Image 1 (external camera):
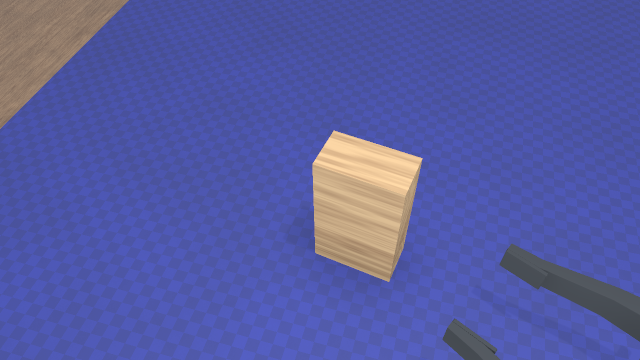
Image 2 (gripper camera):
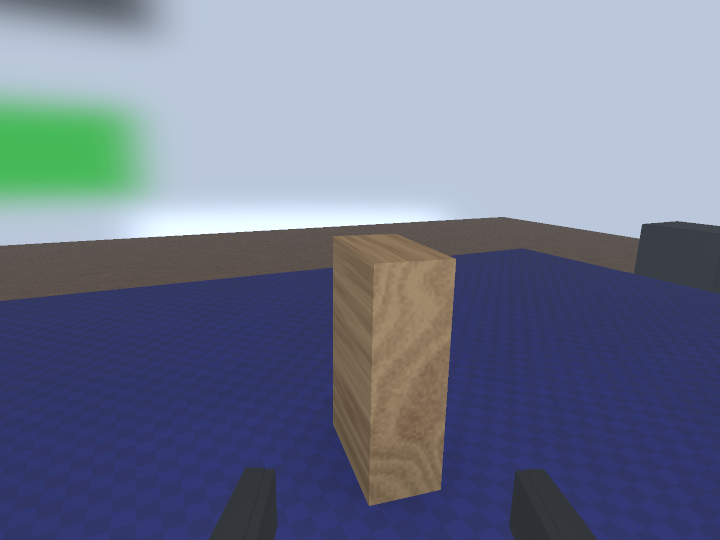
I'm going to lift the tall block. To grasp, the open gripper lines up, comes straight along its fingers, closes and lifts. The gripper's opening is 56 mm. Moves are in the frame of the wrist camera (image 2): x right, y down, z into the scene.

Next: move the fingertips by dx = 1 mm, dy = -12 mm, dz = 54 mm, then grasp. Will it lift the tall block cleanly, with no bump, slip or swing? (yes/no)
no

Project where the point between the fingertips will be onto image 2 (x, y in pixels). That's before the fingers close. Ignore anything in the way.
(386, 387)
